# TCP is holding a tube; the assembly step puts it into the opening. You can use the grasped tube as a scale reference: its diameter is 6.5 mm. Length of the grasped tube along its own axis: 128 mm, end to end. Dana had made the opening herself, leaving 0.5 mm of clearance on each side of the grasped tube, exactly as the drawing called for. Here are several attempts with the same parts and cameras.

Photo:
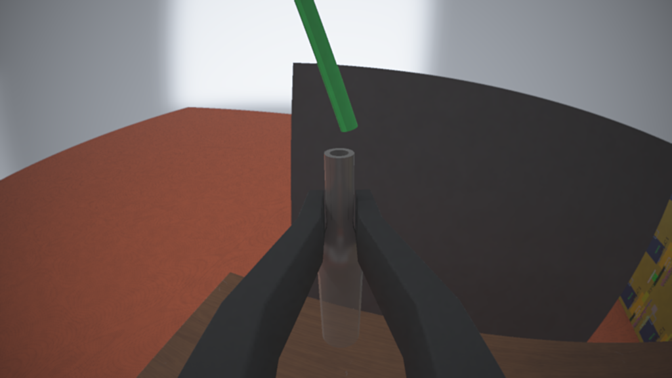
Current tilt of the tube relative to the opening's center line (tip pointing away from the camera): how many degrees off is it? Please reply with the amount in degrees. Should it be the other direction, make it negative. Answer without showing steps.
2.6
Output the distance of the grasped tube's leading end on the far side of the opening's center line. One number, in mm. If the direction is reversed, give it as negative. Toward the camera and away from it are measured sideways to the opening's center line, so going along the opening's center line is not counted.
-2
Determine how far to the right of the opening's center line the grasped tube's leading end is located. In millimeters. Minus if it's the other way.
4
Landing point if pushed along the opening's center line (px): [349, 154]

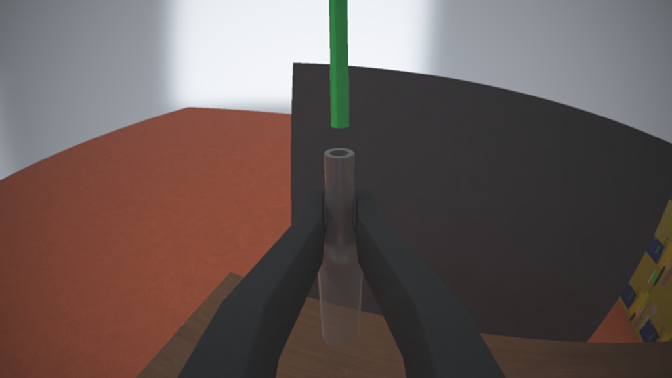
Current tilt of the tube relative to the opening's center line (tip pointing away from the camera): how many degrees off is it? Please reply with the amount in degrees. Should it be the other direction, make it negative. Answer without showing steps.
-0.1
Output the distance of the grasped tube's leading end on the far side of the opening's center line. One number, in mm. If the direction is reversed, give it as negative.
-2
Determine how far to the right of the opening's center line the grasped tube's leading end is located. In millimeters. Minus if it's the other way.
0
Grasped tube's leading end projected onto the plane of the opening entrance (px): [340, 154]
